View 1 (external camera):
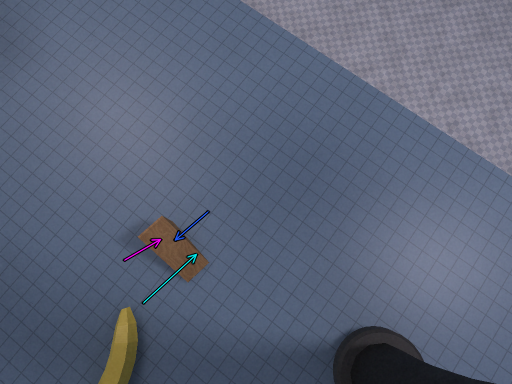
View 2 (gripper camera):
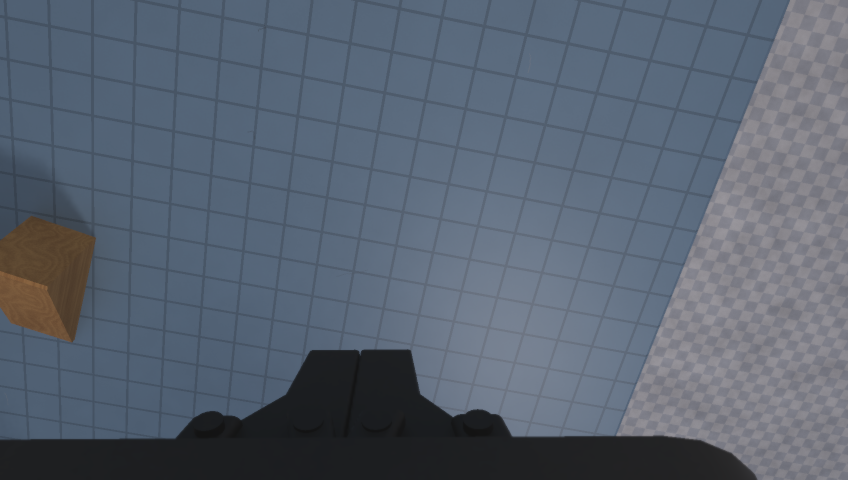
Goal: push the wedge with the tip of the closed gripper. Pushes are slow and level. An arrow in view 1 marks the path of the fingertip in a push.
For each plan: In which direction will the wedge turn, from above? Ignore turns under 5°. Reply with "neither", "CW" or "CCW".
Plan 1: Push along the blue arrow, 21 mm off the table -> neither
